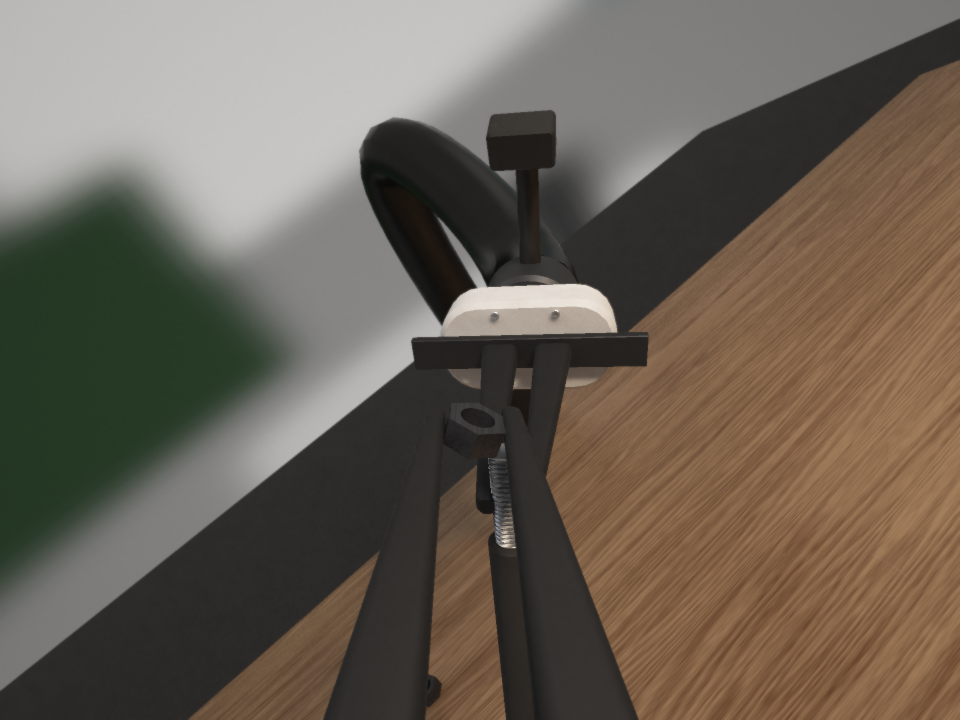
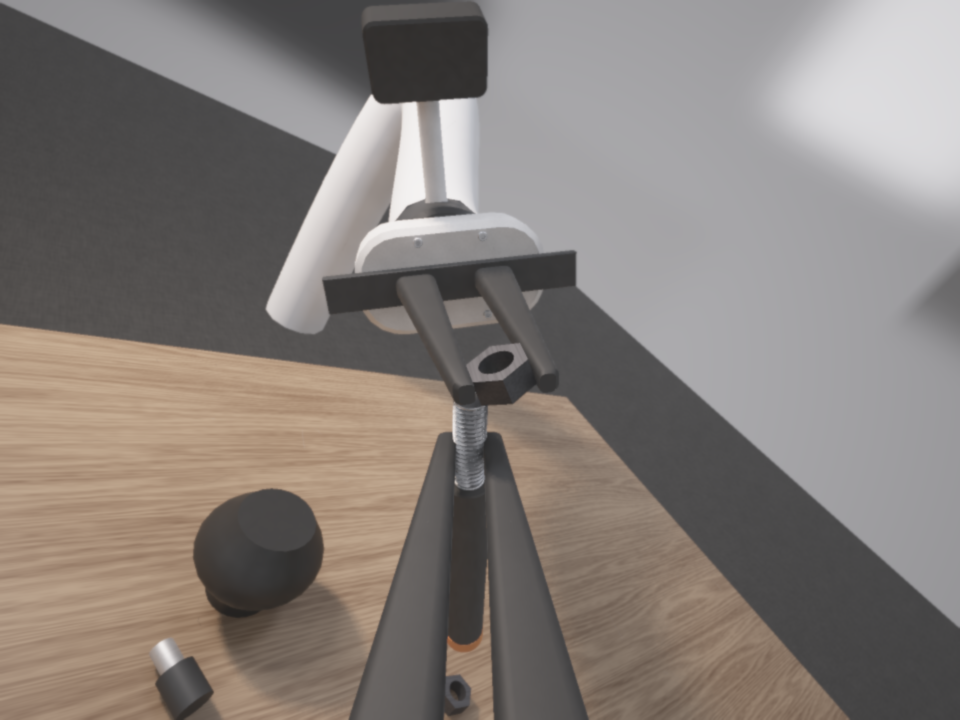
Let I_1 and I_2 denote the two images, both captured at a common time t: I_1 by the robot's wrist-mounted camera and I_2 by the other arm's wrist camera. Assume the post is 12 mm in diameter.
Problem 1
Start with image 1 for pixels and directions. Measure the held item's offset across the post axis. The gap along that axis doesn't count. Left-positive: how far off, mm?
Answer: 11.6 mm
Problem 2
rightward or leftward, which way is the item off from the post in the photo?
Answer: leftward
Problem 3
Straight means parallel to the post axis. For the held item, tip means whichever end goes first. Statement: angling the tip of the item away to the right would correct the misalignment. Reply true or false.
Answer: true
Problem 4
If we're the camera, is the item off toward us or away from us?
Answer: away from us
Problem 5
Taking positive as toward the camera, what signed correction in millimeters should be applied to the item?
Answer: +0.8 mm
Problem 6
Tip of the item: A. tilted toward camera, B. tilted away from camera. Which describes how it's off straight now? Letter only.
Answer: B
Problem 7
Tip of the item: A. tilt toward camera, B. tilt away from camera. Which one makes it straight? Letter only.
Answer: A
